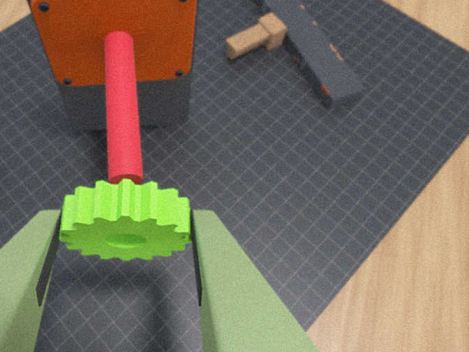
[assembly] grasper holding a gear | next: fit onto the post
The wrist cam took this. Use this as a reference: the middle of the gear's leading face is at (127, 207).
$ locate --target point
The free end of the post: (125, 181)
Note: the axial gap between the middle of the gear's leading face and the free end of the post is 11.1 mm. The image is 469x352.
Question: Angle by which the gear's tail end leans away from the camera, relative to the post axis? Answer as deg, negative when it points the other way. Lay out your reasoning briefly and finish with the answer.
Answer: If it were straight, the gear would be seen about 70° from end-on
It's seen about 67° from end-on
Its tail end leans 70 - 67 = 3° towards the camera, so its leading end points away from the camera
Final answer: -3

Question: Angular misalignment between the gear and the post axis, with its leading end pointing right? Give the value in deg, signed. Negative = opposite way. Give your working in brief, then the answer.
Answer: Leading end at (127, 207)
10 mm back along its center line: (126, 236)
If it were straight, that would be at (128, 236)
The difference has a component of 2.6 px left
At about 3.05 px/mm, that's 2.6 / 3.05 = 0.9 mm
Its tail end leans asin(0.9 / 10) = 5° that way, so its leading end points right
Final answer: 5

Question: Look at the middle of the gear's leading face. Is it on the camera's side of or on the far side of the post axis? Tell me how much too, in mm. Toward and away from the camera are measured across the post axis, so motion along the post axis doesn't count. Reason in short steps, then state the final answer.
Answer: Leading end at (127, 207), post at (125, 181)
Gap along the axis ≈ 11.1 mm
Pushed straight on, it lands at (125, 177)
Its miss has a component of 3.2 px towards the camera
Scale that way ≈ 1.14 px/mm
Offset = 3.2 / 1.14 = 2.8 mm
Final answer: Camera's side, 2.8 mm

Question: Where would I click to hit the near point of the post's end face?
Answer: (125, 174)

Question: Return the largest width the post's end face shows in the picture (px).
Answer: 34 px

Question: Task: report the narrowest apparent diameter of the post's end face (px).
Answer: 14 px

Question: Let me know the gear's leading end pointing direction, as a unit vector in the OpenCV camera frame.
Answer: [0.00, -0.84, 0.54]

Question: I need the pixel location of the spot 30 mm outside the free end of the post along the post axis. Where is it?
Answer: (130, 266)
